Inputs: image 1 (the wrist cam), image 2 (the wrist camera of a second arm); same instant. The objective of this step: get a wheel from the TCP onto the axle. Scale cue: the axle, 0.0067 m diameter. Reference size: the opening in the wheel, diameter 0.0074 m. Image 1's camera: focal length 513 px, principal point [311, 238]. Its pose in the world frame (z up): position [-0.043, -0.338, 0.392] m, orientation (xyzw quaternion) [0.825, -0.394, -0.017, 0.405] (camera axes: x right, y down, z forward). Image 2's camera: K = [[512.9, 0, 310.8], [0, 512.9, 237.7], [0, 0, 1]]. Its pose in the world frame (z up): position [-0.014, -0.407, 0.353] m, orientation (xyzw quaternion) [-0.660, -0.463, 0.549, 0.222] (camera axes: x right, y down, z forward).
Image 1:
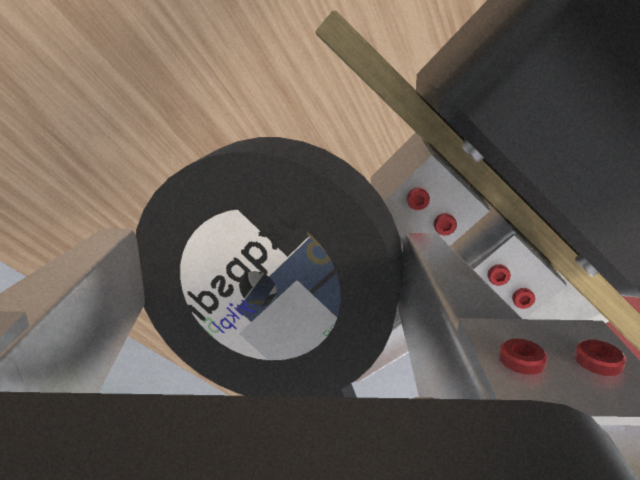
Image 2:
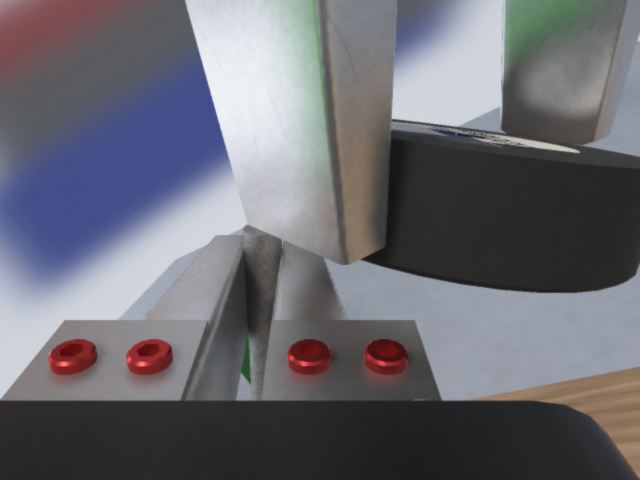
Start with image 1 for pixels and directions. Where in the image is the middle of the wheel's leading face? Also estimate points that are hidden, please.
[279, 258]
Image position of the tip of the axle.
[346, 355]
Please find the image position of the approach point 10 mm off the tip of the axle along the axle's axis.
[344, 383]
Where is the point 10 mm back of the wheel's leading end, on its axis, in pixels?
[264, 279]
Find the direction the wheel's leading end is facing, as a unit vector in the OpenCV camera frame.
[0.24, -0.37, 0.90]
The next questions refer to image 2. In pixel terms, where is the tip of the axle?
[262, 228]
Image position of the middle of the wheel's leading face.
[442, 227]
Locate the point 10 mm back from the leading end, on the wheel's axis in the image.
[455, 162]
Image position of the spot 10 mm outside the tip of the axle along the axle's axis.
[260, 171]
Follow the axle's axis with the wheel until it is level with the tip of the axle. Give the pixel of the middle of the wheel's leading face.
[440, 250]
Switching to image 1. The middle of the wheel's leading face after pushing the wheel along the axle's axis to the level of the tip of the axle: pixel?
[282, 250]
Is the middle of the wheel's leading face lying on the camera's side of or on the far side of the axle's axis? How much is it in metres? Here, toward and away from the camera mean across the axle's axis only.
camera's side, 0.0242 m
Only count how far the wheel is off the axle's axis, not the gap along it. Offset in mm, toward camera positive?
24.2 mm
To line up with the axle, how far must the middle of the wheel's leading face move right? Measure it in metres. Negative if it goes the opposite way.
0.0182
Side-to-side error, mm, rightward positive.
-18.2 mm
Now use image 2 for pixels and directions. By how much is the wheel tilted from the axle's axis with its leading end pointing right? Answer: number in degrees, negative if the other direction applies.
-6
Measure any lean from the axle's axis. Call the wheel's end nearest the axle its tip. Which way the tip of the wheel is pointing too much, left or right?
It points too much to the left.
